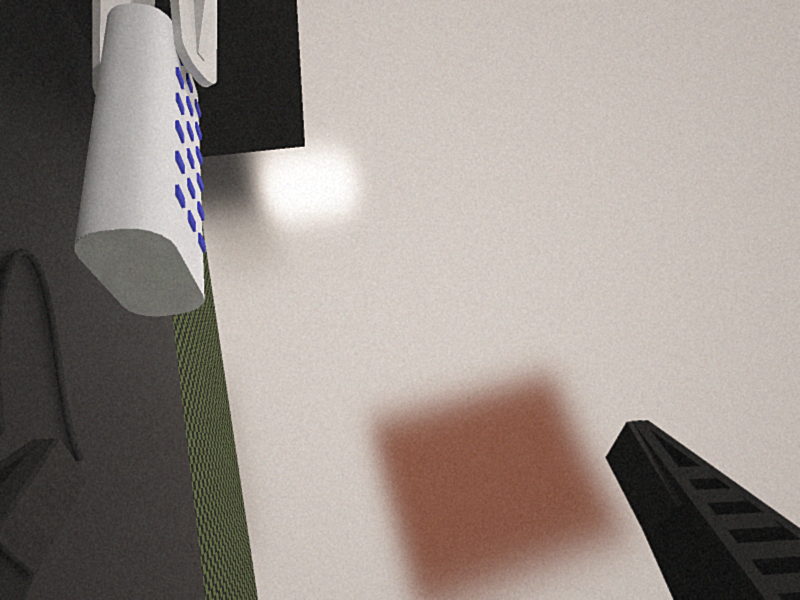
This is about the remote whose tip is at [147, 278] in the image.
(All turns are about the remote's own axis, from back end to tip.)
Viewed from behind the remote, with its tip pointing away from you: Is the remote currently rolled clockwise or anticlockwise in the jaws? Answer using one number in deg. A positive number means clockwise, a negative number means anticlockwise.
-25

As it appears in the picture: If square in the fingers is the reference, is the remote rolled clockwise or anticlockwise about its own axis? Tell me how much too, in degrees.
25 deg clockwise

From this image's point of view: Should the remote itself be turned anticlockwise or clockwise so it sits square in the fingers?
anticlockwise
